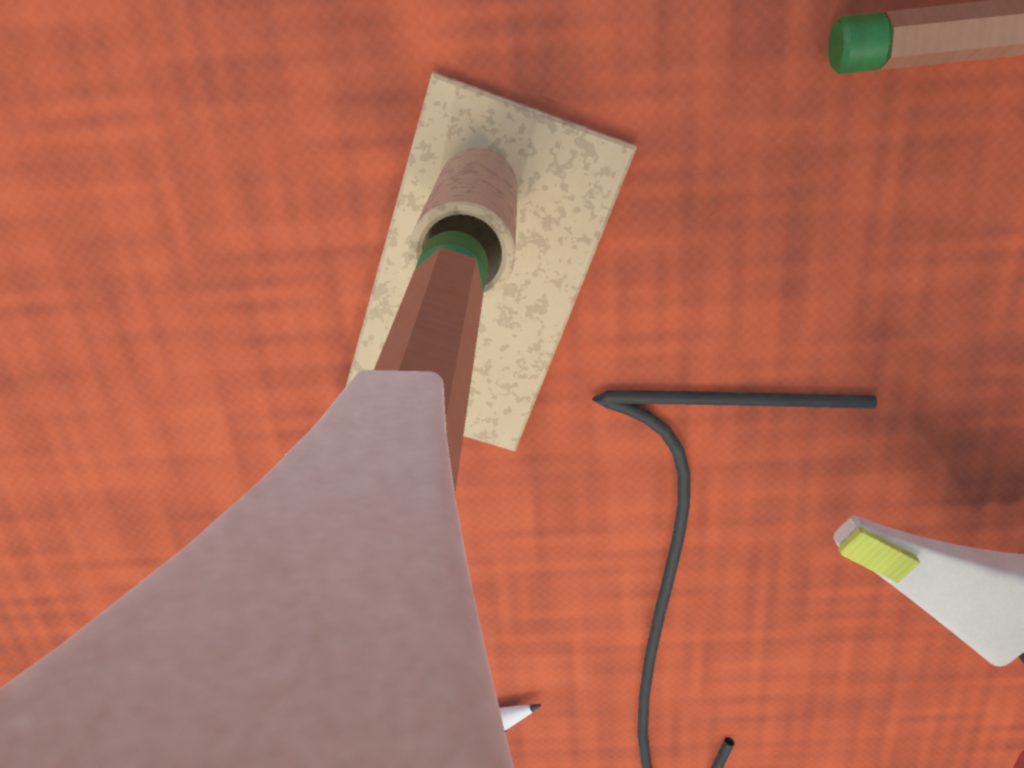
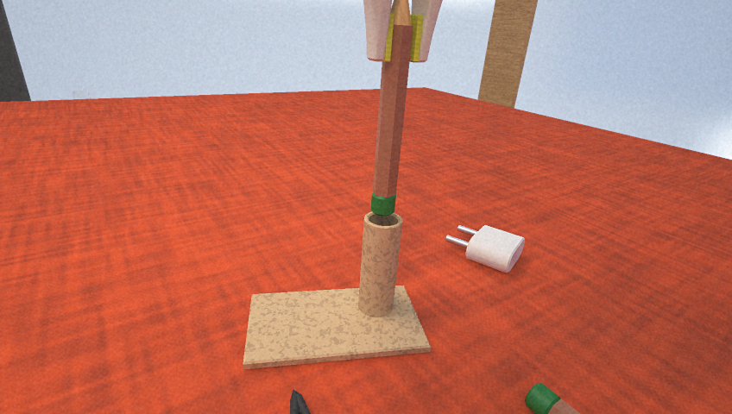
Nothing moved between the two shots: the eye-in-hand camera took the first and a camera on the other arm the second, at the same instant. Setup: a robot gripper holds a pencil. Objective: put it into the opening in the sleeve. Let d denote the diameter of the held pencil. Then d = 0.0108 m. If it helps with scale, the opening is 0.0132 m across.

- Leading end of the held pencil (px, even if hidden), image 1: [454, 262]
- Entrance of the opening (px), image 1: [461, 255]
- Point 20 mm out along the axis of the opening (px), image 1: [451, 298]
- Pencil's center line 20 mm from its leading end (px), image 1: [442, 307]
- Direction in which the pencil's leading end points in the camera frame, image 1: [0.01, -0.44, 0.90]
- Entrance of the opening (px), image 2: [383, 218]
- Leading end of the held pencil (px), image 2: [382, 211]
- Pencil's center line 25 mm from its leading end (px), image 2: [387, 158]
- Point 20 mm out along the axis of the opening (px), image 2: [387, 176]
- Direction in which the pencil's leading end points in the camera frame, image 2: [-0.06, 0.91, 0.42]
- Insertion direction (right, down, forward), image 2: [-0.06, 0.91, 0.42]
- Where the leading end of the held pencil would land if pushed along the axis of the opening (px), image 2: [381, 217]
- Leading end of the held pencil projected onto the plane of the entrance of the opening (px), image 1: [455, 256]

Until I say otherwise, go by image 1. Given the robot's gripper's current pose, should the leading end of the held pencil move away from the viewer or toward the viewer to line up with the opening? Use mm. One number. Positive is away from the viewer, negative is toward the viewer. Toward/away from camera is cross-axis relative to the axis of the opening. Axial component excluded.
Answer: -0.5

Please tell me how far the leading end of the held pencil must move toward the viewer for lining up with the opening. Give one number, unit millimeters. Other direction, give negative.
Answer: 0.5

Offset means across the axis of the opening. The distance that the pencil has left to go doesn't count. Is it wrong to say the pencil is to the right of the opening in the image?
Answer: Yes

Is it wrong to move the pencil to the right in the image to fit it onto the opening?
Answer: No

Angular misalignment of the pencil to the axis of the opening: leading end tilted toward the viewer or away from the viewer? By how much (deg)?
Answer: 0°
